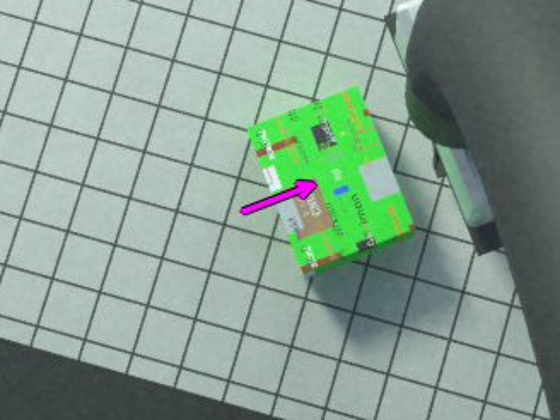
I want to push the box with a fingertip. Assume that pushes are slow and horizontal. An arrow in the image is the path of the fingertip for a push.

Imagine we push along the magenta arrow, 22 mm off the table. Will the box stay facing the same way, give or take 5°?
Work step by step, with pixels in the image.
The push goes from (243, 211) to (312, 185).
In the image, it goes mostly right.
The center of mass is at (331, 183). Projected to the push's height, it's at (330, 179).
The push's line passes through the center of mass.
Pushing right, through the center of mass, slides it with almost no turn.
Answer: Yes.
